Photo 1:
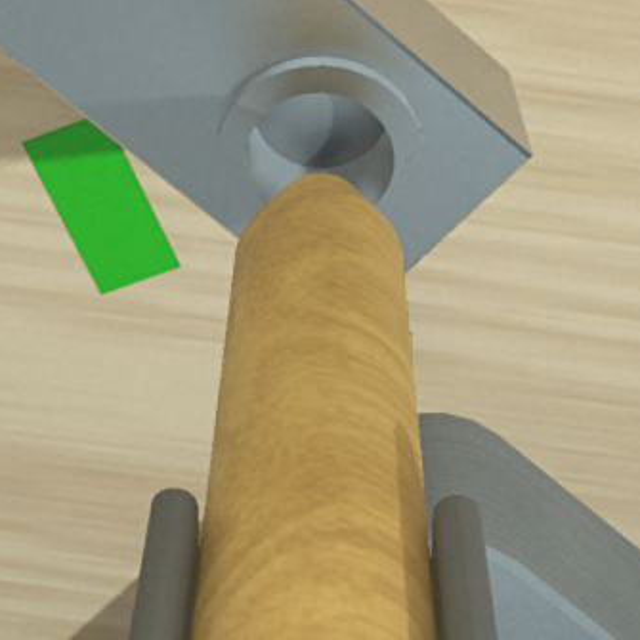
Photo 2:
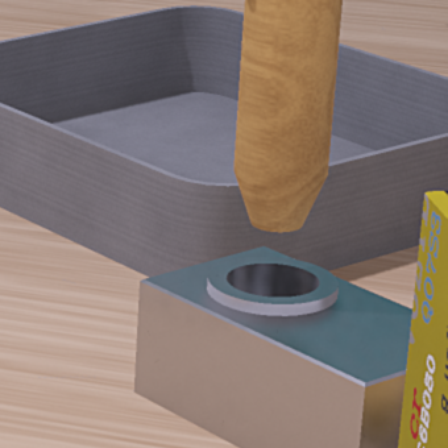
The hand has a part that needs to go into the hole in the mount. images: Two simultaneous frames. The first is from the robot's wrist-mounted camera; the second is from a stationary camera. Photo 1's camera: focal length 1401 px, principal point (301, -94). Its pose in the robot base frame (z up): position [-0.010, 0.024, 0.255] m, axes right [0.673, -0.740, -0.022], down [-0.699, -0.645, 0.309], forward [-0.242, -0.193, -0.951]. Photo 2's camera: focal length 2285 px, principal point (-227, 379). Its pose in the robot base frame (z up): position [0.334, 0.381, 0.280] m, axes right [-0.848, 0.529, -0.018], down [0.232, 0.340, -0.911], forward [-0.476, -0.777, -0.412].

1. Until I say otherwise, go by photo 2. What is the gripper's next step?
It's lined up and straight, so slide it straight in.
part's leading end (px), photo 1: (319, 211)
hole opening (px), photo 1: (319, 160)
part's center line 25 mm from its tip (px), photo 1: (318, 301)
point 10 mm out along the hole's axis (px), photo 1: (319, 190)
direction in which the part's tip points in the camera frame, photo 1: [0.02, -0.31, 0.95]
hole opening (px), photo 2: (272, 280)
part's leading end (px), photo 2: (276, 223)
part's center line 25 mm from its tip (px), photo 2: (283, 137)
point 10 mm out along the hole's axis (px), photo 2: (275, 246)
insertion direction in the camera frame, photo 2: [0.02, 0.91, 0.41]
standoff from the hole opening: 16.9 mm
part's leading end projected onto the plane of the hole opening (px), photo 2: (272, 279)
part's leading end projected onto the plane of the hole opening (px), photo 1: (320, 160)
